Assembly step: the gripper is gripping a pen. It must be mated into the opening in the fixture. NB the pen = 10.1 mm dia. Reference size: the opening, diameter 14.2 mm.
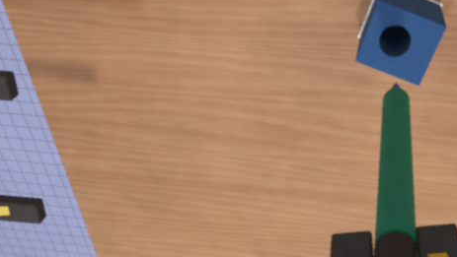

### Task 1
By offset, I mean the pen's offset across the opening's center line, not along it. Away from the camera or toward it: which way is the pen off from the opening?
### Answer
away
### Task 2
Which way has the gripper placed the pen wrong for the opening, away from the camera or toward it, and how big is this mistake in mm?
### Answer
Away from the camera, 7.9 mm.
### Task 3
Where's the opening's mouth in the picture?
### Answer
(394, 41)
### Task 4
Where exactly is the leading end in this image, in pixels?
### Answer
(396, 83)
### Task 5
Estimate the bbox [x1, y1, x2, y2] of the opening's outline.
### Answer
[379, 24, 411, 56]
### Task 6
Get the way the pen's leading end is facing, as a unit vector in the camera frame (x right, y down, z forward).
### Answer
[0.10, -0.53, 0.84]
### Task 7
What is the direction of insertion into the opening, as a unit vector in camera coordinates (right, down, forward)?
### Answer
[0.10, -0.53, 0.84]
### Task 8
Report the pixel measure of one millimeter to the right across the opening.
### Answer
2.3
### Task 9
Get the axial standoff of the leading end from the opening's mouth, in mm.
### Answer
33.4
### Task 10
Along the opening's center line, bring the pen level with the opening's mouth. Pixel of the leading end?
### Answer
(396, 58)
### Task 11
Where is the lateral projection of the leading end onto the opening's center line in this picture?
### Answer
(394, 64)
